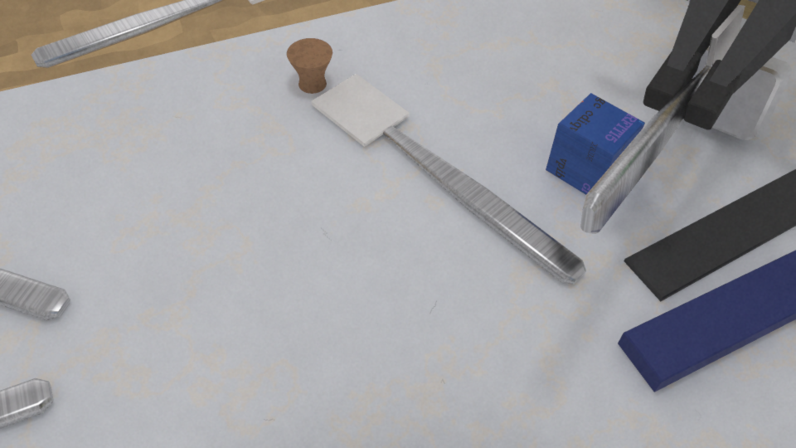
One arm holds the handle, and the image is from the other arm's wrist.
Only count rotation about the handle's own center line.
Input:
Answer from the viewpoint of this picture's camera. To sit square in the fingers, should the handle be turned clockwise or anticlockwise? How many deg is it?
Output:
clockwise, 8°
